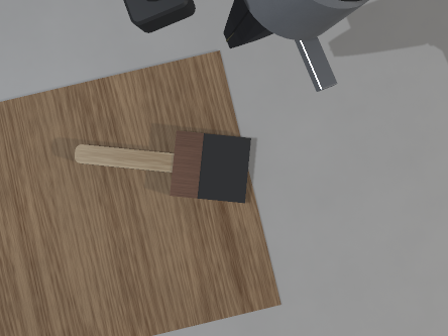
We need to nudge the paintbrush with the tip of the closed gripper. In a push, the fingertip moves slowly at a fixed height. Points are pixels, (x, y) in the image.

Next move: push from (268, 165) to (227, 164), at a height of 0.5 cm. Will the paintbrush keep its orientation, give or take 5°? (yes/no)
yes
